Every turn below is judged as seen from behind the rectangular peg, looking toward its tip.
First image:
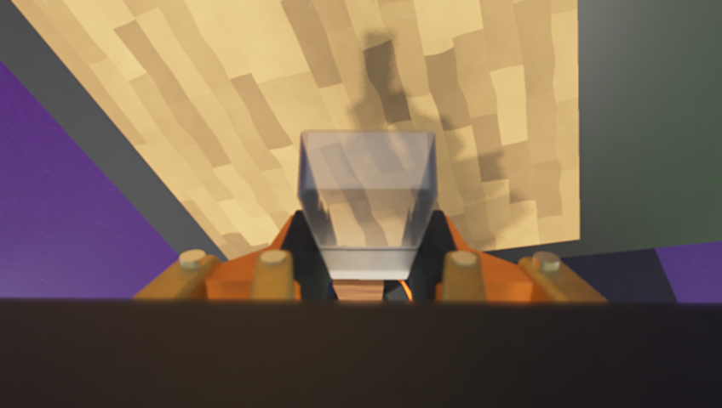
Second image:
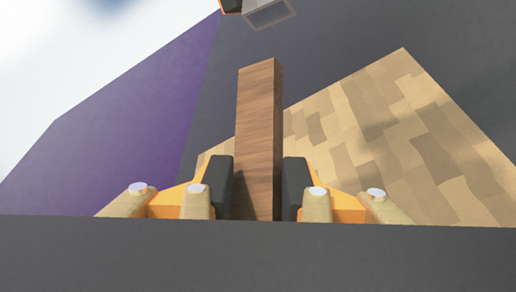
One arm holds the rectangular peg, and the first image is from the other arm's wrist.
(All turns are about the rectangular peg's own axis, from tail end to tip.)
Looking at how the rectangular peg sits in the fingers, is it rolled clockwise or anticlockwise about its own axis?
anticlockwise
